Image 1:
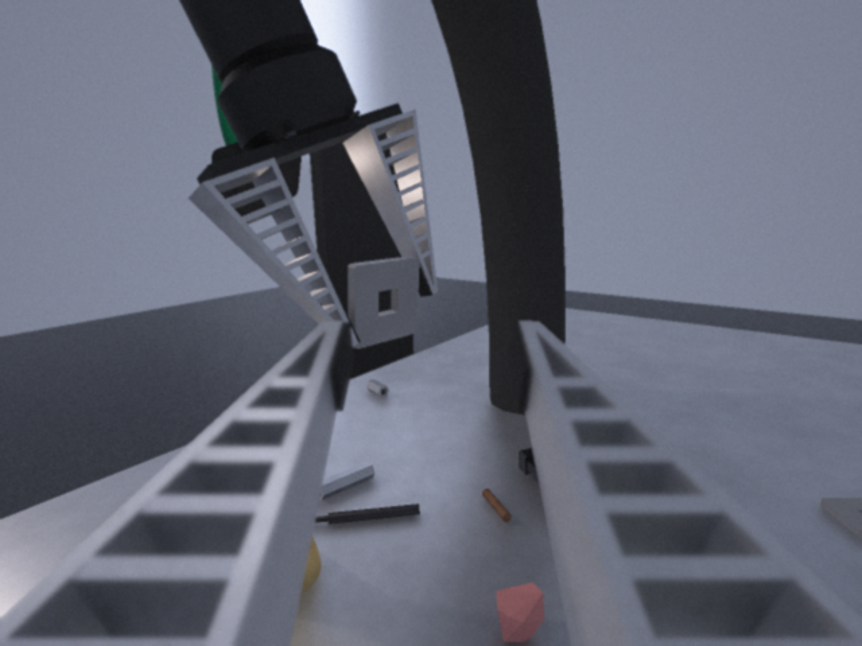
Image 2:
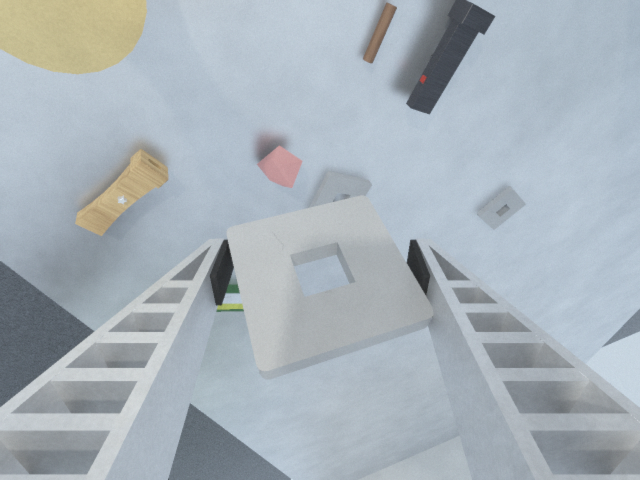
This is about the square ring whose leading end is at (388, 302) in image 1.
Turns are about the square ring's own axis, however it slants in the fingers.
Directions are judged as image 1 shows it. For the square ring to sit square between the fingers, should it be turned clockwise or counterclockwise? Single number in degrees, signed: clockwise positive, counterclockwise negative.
-18
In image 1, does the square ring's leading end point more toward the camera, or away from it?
Toward
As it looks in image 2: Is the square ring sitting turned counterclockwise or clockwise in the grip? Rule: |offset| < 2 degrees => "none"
Counterclockwise
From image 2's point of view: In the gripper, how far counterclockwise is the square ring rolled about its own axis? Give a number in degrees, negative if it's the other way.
18
